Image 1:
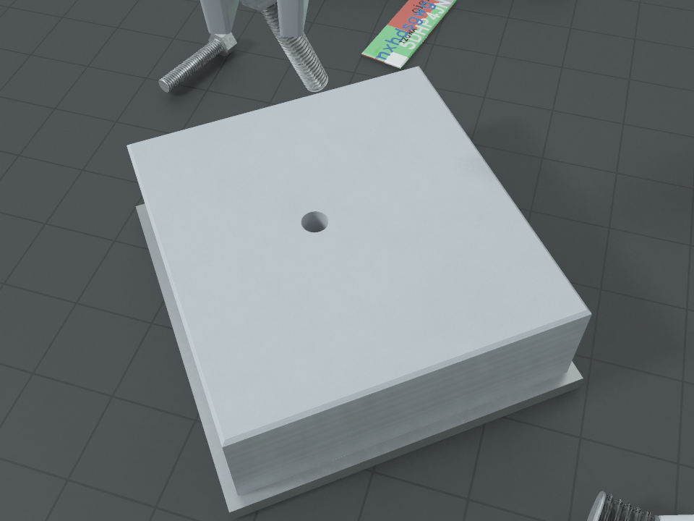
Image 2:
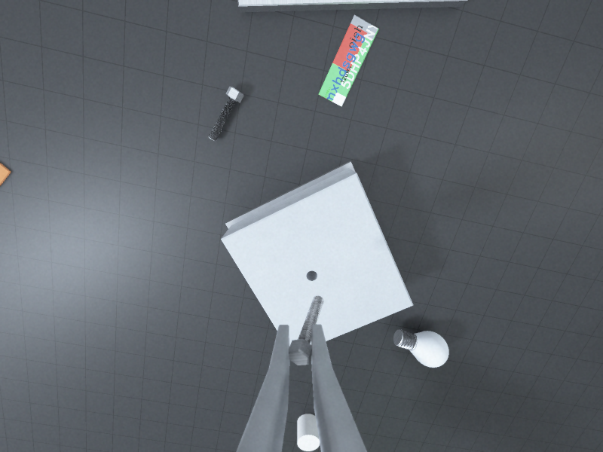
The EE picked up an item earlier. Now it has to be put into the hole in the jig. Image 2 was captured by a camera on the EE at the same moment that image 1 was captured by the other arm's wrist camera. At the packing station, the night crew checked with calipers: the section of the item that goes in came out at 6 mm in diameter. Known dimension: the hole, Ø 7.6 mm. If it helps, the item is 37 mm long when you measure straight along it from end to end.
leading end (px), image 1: [317, 82]
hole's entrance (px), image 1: [314, 221]
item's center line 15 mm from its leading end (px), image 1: [293, 41]
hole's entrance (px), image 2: [311, 275]
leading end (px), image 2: [318, 299]
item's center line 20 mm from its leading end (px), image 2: [308, 328]
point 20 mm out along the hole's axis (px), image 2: [313, 291]
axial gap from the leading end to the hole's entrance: 43 mm
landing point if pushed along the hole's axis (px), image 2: [314, 265]
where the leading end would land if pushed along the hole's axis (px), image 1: [323, 200]
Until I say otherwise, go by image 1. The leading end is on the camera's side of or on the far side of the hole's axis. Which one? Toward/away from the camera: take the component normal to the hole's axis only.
far side
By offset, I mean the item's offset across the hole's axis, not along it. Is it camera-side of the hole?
No.
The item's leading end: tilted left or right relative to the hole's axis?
right
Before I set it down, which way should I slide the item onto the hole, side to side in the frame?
Left
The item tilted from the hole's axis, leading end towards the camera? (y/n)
no
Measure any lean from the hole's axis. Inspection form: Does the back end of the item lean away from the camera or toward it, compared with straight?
The back end leans 9° toward the camera.
